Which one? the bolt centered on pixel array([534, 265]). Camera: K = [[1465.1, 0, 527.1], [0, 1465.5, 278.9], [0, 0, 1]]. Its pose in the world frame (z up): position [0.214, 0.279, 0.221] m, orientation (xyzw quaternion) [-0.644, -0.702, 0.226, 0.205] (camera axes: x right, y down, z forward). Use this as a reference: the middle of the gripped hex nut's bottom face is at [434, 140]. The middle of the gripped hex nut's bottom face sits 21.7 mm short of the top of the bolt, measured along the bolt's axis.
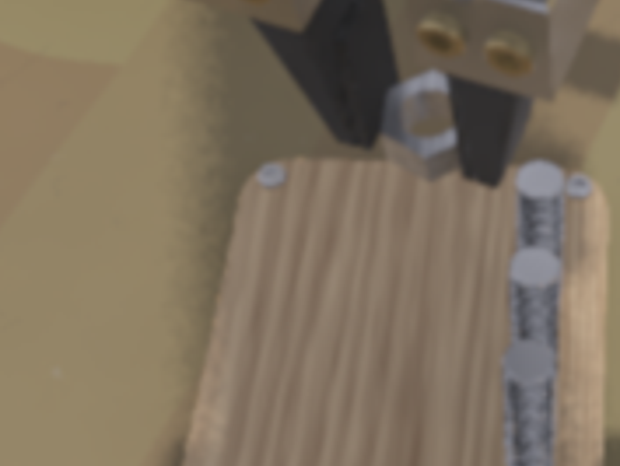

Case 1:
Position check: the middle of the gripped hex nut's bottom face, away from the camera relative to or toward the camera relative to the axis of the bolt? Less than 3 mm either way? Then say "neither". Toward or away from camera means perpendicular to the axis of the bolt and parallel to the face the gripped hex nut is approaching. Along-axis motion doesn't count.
away
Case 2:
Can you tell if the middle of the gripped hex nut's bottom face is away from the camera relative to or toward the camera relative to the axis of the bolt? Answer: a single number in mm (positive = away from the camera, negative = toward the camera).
+7
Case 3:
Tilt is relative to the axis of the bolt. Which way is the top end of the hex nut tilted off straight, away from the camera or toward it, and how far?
Toward the camera, 7 degrees
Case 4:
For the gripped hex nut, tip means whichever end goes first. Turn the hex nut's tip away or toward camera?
toward
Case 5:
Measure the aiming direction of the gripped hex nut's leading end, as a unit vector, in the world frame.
[-0.12, 0.03, -0.99]
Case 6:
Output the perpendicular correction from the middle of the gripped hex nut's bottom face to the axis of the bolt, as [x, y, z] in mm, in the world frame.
[5.2, 15.0, 0.0]
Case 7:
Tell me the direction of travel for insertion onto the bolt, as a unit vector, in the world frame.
[0.00, 0.00, -1.00]
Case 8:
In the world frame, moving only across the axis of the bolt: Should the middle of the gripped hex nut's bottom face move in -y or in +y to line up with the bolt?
+y
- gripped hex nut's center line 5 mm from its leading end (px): [430, 120]
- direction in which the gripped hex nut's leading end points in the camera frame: [0.05, 0.48, 0.88]
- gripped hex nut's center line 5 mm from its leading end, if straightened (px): [432, 117]
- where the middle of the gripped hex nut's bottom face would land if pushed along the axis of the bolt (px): [442, 232]
